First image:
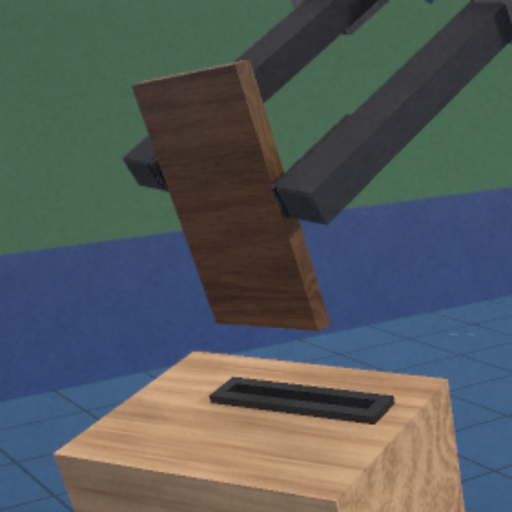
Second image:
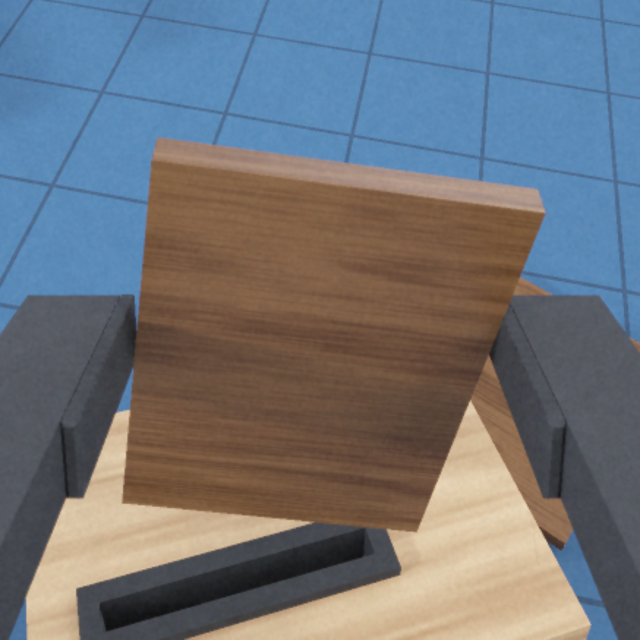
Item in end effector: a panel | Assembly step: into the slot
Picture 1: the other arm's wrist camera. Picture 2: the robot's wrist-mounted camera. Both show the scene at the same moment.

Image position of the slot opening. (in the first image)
(299, 395)

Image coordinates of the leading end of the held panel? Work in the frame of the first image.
(270, 324)

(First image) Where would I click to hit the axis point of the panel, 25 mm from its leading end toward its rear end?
(244, 244)

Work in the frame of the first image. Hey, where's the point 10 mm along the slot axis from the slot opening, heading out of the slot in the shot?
(293, 366)

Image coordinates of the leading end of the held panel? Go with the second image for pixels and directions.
(272, 505)

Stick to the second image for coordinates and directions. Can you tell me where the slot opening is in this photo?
(240, 577)

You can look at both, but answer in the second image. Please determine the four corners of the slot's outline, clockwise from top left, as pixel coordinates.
(99, 602), (365, 527), (374, 553), (102, 632)

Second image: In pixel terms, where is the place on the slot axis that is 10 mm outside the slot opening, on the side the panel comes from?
(238, 547)

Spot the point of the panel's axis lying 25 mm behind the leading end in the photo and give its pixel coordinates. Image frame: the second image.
(294, 412)

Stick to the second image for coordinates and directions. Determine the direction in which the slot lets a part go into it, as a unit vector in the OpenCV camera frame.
[-0.01, 0.83, 0.56]

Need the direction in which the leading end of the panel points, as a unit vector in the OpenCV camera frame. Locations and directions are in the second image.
[-0.17, 0.82, 0.54]

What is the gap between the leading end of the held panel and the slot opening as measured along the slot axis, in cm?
2.3

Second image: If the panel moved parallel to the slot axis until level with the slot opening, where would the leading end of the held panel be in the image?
(274, 576)

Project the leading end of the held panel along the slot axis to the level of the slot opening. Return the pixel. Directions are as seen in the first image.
(285, 391)

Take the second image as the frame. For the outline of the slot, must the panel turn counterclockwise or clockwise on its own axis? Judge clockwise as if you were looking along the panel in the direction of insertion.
counterclockwise

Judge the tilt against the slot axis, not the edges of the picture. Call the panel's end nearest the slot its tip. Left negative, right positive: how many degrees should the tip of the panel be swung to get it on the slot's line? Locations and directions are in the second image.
9.3°

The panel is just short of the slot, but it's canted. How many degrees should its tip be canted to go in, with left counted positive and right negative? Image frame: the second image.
-9.3°

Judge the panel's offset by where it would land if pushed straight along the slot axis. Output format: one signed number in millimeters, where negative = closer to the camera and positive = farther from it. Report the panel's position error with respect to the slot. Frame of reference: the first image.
5

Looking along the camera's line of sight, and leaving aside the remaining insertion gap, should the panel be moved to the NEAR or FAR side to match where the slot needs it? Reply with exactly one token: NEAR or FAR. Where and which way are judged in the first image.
NEAR
